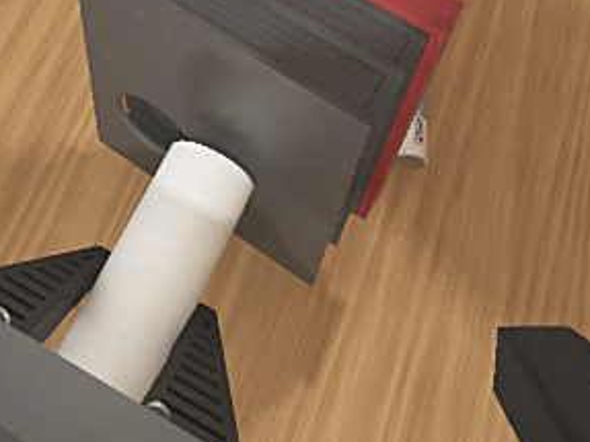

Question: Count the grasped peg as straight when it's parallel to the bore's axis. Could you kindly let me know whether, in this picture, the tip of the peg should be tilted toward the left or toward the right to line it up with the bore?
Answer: The tip should be tilted toward the right.

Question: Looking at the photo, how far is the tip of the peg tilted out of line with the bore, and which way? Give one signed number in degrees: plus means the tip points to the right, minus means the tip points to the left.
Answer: -9°

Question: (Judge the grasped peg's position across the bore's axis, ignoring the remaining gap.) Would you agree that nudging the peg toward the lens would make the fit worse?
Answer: Yes

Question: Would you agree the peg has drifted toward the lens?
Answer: Yes

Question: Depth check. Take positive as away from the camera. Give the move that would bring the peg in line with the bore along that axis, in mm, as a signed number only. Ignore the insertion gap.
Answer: +15.3

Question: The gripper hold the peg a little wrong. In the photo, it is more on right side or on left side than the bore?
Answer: Right side

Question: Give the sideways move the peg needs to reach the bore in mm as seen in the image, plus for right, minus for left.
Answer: -19.1 mm
